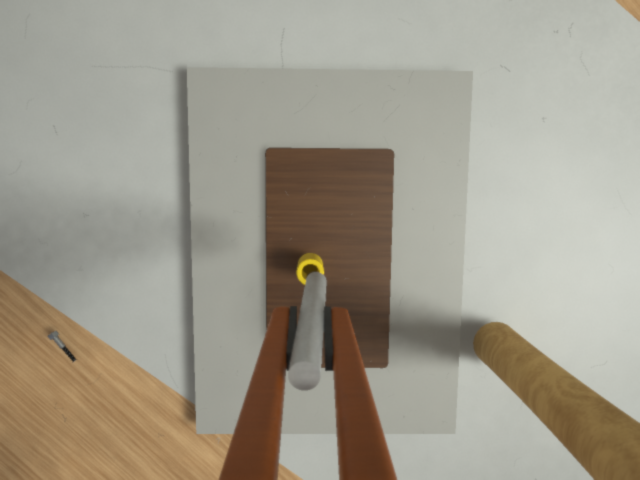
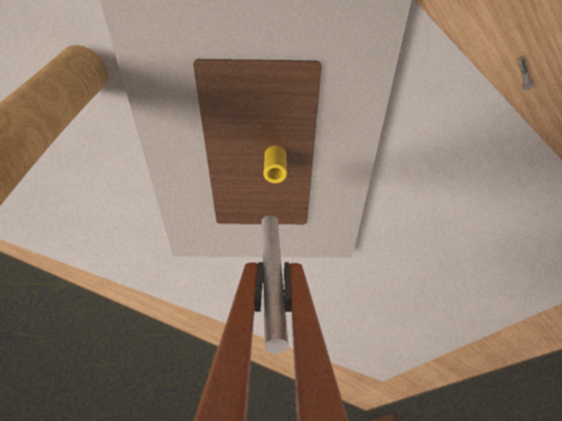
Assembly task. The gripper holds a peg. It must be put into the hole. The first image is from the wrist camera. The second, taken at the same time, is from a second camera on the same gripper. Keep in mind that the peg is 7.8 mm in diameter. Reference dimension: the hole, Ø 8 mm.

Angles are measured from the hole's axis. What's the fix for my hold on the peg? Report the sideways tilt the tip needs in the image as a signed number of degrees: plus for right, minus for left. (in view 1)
-3°
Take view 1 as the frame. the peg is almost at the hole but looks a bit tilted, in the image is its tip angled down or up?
its tip is angled up.
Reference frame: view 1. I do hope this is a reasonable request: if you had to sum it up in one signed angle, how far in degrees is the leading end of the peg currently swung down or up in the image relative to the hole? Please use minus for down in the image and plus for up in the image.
+7°
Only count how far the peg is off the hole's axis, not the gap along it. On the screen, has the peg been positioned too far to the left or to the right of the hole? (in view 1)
It has been positioned too far to the right.
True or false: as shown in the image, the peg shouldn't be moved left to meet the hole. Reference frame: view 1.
False
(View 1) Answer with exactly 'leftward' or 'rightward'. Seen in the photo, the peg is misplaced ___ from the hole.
rightward
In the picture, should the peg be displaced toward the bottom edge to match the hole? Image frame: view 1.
Yes
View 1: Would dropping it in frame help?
Yes
